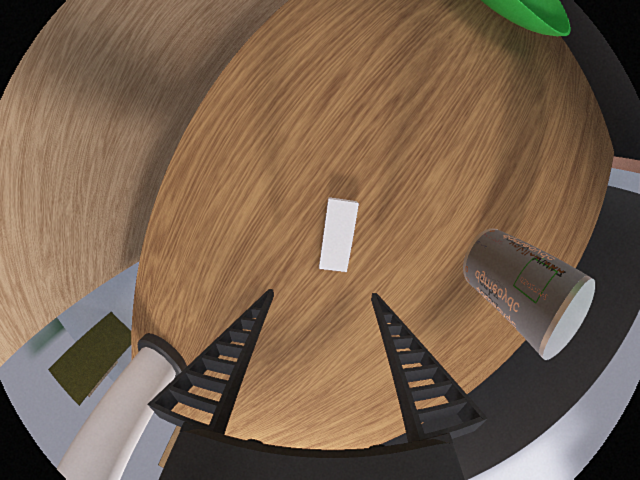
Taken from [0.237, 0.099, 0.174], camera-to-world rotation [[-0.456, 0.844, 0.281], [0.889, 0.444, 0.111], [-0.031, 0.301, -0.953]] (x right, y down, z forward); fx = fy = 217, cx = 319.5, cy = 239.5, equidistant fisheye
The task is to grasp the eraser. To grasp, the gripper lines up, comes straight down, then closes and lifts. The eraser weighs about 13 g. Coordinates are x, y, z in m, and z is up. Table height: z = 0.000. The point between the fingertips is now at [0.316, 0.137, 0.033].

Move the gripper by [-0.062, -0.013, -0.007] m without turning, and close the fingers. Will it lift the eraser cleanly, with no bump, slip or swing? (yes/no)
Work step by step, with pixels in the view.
Open fingertips: [293, 212] and [399, 216]
Their height above the table: 0.026 m
Way in: clear.
Between the pads: nothing. They close 0.014 m short of it.
Answer: no

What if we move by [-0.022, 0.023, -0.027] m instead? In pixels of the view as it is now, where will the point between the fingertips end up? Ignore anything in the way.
[359, 269]

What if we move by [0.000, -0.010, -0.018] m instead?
[312, 278]
